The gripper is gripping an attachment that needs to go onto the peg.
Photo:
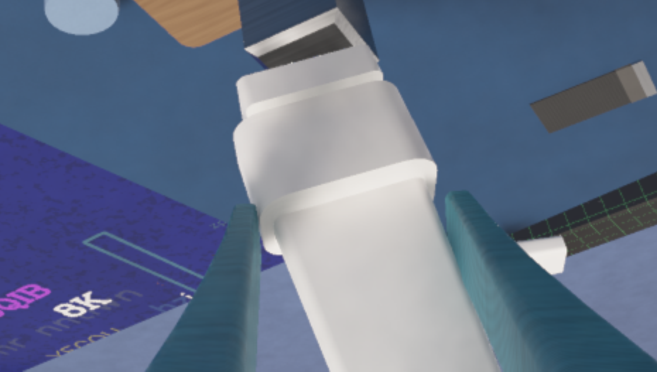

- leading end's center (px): (306, 102)
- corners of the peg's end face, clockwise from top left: (257, 57), (334, 22), (369, 66), (296, 97)
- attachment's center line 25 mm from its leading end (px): (343, 193)
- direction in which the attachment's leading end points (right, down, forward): [-0.24, -0.70, 0.68]
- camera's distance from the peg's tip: 20.0 cm
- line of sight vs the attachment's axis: 54°
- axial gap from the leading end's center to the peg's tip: 8.7 mm
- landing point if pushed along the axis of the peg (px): (300, 71)
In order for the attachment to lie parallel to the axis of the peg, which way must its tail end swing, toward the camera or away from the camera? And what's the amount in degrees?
2° away
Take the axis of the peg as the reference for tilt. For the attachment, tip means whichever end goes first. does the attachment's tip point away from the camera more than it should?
yes
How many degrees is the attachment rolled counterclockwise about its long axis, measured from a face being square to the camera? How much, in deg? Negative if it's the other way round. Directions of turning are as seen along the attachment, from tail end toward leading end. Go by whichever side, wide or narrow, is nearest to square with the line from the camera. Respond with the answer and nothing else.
-11
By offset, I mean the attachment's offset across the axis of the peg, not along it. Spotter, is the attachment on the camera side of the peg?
No
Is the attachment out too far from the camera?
Yes
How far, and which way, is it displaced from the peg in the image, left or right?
3.6 mm left
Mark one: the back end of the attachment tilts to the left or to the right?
right
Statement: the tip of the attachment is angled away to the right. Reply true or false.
false
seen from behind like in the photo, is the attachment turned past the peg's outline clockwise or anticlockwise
clockwise
